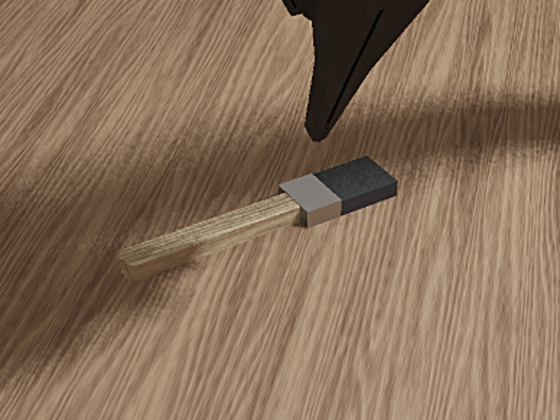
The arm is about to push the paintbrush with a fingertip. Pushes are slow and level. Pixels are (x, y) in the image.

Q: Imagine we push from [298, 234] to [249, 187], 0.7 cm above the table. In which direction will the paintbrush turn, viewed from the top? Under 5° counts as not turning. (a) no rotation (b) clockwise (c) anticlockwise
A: b
